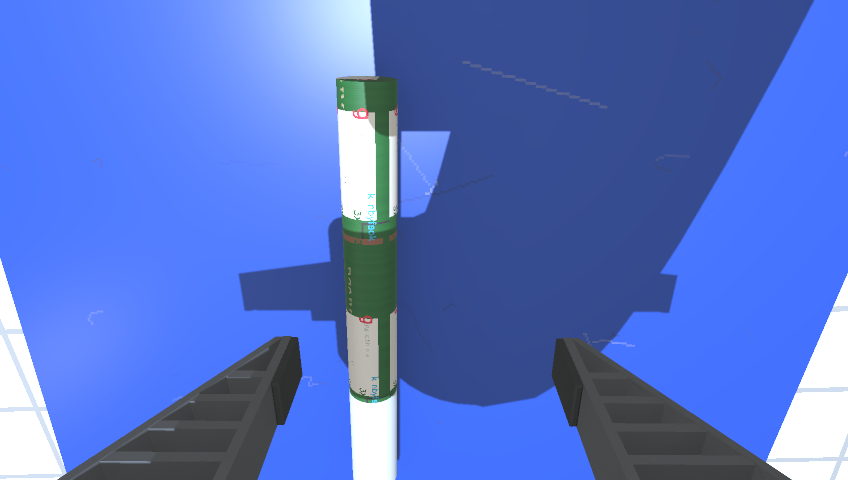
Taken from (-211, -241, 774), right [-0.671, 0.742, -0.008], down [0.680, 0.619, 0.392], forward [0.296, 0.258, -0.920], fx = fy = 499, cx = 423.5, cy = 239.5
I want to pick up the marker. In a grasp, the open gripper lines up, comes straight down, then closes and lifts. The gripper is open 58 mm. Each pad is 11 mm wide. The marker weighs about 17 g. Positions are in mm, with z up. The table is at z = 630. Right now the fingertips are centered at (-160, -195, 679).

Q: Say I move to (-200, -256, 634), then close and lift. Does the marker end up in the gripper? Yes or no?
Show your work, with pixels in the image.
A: Open fingertips: (242, 21) and (467, 21)
Their height above the table: 4 mm
Way in: clear.
Between the pads: nothing. They close 8 mm to the side of it.
Answer: No

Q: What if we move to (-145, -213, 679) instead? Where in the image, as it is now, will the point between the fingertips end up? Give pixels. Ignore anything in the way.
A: (326, 352)

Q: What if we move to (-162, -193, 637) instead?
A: (437, 271)

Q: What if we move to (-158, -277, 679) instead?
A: (96, 117)

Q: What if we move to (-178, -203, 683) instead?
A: (459, 290)

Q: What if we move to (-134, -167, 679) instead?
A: (440, 477)
